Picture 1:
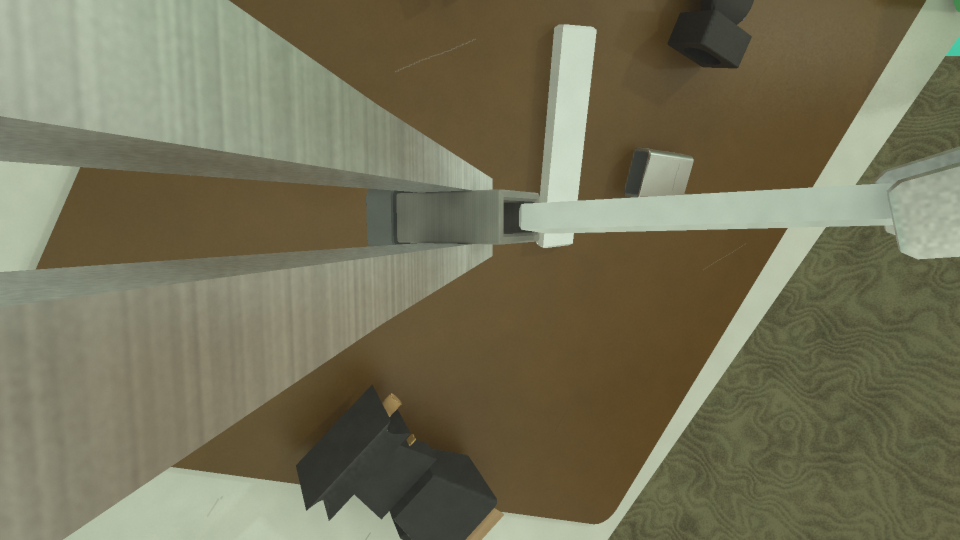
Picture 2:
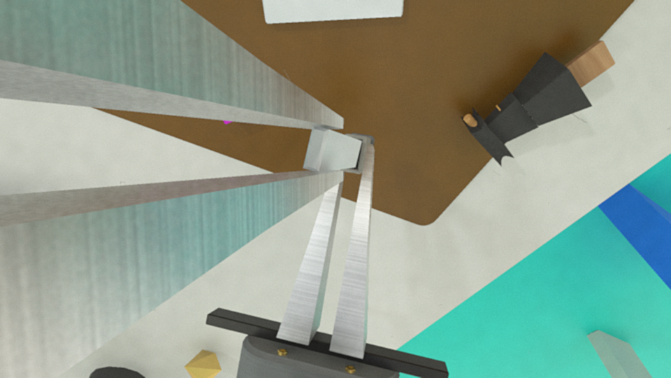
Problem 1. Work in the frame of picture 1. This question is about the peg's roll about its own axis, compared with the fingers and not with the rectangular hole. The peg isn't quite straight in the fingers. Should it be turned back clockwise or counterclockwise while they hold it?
It should be turned back counterclockwise, 14 degrees.

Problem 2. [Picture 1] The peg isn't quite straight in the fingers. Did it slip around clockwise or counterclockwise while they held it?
It slipped around clockwise, 14 degrees.

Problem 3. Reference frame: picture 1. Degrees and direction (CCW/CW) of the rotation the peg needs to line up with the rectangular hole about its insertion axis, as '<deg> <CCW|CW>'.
5 CCW

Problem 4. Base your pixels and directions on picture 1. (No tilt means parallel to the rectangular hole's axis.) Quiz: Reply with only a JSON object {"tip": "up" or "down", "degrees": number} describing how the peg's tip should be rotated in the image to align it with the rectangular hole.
{"tip": "up", "degrees": 2}
